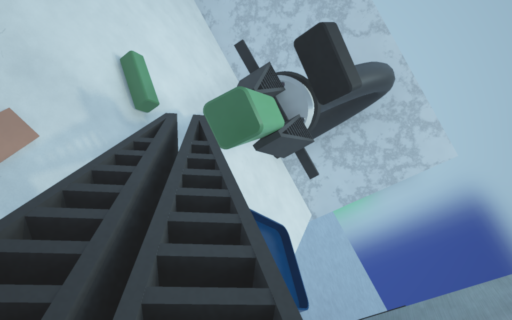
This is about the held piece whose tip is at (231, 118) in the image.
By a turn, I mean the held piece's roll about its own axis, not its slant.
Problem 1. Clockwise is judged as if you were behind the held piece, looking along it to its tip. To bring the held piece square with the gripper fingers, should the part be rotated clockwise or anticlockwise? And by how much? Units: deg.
clockwise, 5 degrees

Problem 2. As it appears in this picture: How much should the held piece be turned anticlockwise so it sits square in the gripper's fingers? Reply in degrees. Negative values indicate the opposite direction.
5
